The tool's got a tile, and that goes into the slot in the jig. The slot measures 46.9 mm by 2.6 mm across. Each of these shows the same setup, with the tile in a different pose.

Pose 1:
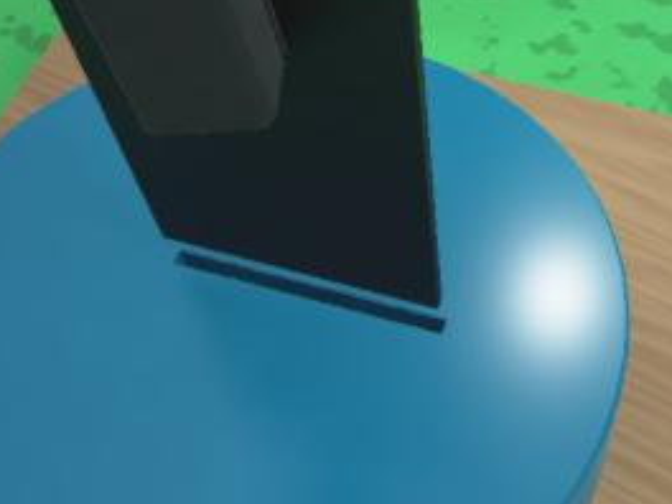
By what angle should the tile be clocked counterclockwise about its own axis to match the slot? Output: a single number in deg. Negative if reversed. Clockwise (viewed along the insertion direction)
0

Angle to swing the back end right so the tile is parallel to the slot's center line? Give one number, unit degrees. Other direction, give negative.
0

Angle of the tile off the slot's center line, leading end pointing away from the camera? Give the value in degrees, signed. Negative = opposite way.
0

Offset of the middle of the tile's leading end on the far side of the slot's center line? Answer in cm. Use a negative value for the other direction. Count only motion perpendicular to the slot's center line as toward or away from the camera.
-0.01

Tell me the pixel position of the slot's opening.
(306,290)

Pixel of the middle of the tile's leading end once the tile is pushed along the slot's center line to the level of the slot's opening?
(306,290)

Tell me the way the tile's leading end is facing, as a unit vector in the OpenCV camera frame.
[0.01, 0.48, 0.88]

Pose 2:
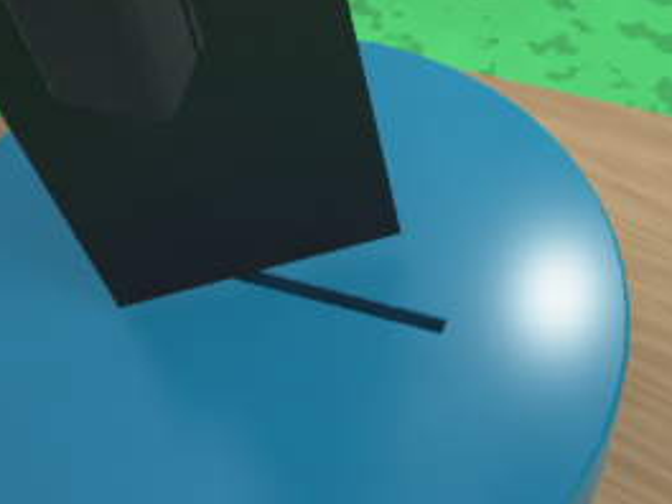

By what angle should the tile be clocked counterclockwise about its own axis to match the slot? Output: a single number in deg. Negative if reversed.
-33

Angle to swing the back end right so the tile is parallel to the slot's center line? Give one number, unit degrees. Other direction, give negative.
2

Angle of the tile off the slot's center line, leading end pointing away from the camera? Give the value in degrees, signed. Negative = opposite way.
-8

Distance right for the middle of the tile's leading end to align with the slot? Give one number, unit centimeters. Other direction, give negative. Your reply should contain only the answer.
0.57

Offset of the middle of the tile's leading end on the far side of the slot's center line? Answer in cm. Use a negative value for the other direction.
0.49

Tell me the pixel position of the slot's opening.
(306,290)

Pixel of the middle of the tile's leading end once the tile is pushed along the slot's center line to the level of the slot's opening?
(264,276)

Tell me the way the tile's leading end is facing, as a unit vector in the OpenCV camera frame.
[0.10, 0.58, 0.81]

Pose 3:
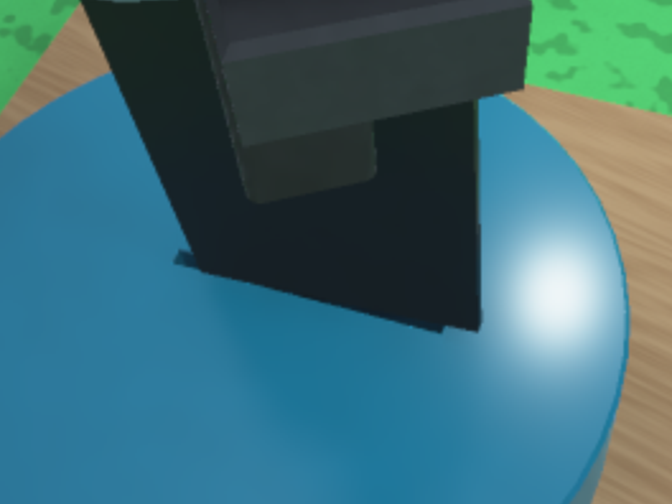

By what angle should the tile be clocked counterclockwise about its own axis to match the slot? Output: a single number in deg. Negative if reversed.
-3

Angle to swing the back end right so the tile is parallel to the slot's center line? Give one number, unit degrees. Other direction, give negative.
0

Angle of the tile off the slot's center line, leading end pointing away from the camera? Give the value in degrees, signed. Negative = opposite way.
0

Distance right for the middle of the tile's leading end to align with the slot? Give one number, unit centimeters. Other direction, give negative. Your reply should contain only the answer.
-0.48

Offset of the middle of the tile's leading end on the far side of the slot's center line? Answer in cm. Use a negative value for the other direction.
-0.43

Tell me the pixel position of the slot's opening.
(306,290)

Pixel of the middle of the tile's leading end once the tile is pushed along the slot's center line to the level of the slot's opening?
(341,304)

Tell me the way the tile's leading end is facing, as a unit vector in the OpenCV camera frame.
[0.01, 0.48, 0.88]

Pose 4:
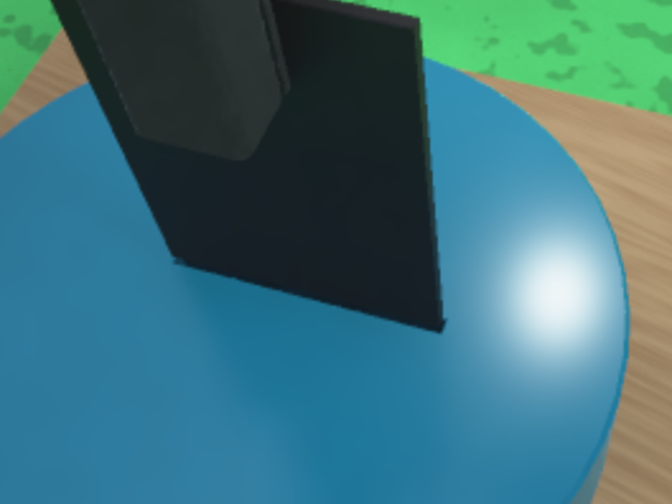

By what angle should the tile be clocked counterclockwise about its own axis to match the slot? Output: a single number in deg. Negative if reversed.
0

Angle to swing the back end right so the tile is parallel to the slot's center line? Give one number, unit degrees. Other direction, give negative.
0

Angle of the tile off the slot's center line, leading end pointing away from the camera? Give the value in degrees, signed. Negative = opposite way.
0

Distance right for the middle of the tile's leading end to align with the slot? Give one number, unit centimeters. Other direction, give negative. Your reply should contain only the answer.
0.00

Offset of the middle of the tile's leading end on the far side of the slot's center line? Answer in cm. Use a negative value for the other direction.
0.00

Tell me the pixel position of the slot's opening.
(306,290)

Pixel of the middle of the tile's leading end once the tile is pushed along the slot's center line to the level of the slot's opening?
(306,290)

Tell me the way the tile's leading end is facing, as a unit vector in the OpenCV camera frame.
[0.01, 0.48, 0.88]

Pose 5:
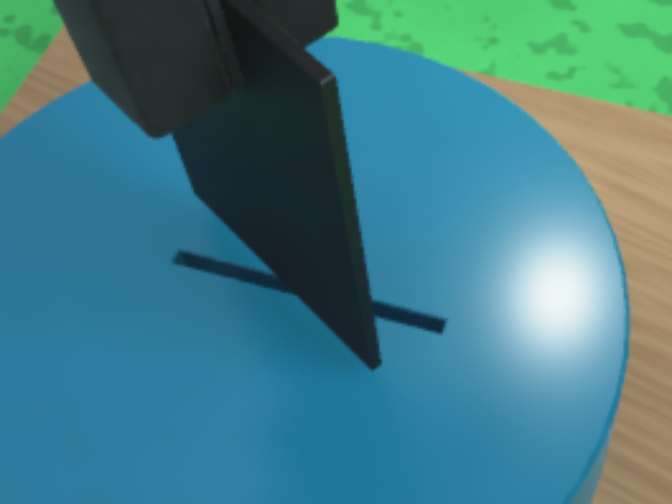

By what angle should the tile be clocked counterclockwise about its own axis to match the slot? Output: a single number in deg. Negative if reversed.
30

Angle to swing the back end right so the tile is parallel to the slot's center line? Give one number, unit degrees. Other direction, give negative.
-1

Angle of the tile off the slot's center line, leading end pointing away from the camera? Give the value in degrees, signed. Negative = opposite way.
1

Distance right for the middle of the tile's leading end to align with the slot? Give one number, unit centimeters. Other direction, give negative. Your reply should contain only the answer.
0.28

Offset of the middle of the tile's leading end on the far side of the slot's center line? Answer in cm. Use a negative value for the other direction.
0.20

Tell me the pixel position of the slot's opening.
(306,290)

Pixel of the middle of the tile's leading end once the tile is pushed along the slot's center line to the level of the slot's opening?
(286,285)

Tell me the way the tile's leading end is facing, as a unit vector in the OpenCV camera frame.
[-0.01, 0.47, 0.88]

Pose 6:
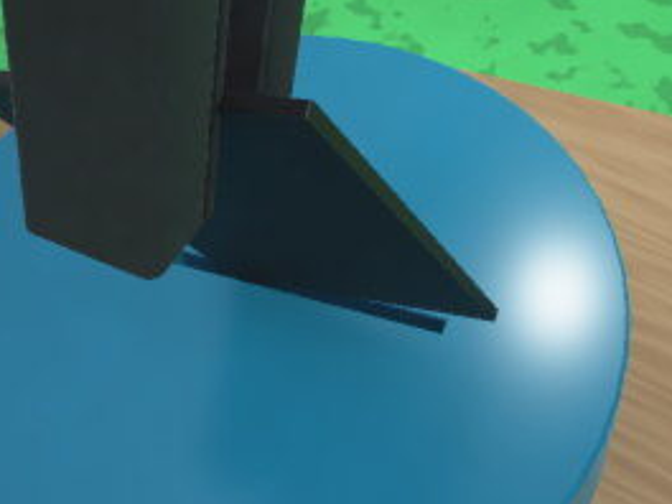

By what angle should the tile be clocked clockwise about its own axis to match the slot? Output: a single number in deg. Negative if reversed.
-1

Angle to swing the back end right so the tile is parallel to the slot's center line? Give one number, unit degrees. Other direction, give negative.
20

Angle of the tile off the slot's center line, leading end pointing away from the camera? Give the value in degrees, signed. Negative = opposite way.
7

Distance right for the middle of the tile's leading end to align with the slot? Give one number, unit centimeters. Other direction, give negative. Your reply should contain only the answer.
-0.81

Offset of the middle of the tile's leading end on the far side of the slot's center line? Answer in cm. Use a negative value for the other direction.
-0.65

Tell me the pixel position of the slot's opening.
(306,290)

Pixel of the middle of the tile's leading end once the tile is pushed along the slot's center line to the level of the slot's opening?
(363,311)

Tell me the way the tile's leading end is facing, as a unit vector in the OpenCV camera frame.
[0.31, 0.26, 0.91]

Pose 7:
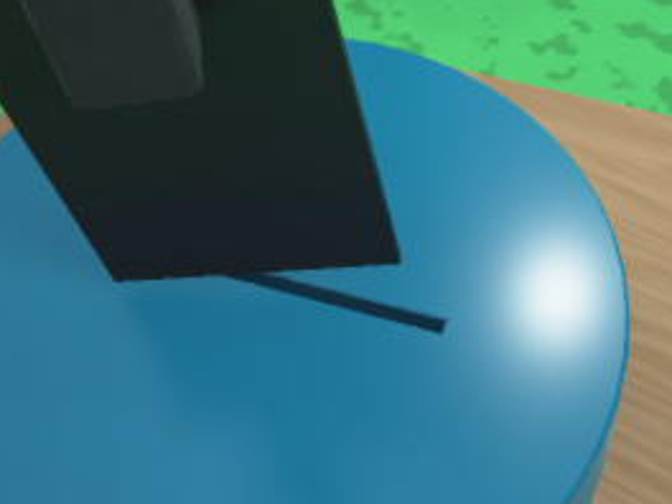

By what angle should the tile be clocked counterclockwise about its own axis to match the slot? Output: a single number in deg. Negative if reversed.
-17

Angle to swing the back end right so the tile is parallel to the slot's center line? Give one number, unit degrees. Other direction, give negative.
4

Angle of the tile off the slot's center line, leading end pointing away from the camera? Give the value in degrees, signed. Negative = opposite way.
-7

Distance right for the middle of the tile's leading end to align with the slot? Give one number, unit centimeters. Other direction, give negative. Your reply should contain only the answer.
0.65

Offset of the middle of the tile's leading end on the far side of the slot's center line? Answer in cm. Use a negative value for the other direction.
0.32

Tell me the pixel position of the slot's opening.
(306,290)

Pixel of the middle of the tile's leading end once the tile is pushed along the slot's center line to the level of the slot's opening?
(262,286)

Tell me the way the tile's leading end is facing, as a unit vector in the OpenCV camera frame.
[0.11, 0.56, 0.82]

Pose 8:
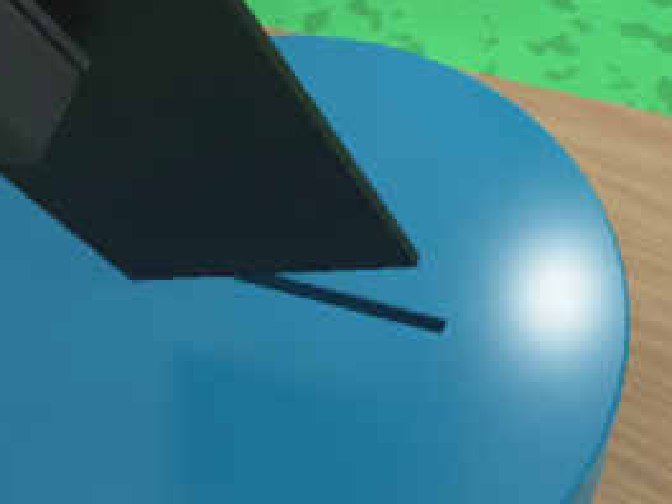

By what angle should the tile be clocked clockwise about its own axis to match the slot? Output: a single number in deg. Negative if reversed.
9

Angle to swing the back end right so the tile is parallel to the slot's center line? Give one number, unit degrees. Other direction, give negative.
17

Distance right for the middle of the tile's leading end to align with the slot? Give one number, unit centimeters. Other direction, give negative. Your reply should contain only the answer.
0.44

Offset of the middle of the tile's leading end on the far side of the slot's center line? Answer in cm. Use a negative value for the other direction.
-0.70

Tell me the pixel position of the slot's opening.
(306,290)

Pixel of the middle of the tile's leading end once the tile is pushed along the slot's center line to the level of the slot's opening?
(290,332)

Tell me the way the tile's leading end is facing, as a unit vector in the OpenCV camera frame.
[0.30, 0.40, 0.87]
